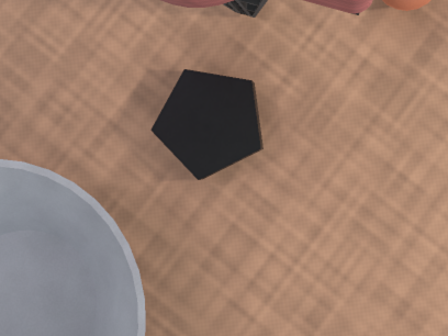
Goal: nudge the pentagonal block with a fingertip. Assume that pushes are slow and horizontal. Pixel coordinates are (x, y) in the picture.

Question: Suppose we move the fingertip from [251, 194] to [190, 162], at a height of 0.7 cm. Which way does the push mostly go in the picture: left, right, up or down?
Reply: left

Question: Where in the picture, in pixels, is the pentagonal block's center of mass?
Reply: [211, 122]

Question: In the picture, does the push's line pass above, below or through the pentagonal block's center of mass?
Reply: Below it

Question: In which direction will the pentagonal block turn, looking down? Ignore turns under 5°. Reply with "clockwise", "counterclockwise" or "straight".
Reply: clockwise
